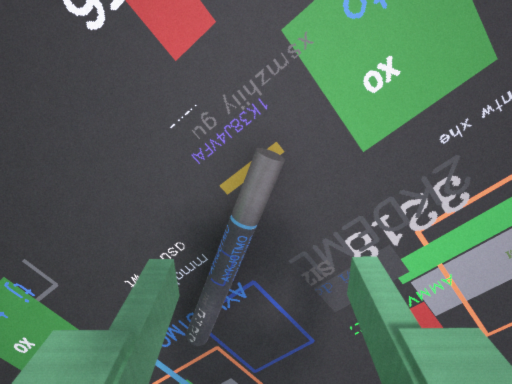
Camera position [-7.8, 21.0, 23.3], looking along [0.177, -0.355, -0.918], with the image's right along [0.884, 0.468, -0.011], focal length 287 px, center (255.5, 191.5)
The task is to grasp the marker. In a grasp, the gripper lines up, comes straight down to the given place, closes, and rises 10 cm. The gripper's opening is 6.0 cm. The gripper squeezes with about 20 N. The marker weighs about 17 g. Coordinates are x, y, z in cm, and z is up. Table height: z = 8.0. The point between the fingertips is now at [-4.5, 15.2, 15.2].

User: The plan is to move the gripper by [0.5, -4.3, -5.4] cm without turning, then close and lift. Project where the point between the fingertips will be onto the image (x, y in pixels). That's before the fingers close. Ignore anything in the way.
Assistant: [234, 270]

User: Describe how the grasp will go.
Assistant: The fingers miss it, and close on air.

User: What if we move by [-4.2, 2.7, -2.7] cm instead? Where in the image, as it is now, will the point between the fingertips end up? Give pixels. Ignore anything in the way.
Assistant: [197, 134]

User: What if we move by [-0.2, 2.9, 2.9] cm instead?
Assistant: [318, 265]

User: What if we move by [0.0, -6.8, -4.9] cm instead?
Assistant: [206, 302]
